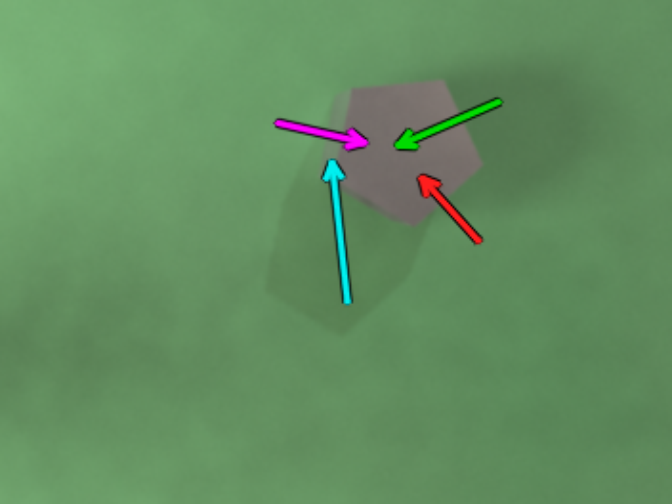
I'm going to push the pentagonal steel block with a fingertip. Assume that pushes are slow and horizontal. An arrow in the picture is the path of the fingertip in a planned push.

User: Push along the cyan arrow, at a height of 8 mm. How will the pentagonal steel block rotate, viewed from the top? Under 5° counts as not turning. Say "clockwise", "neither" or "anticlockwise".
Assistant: clockwise
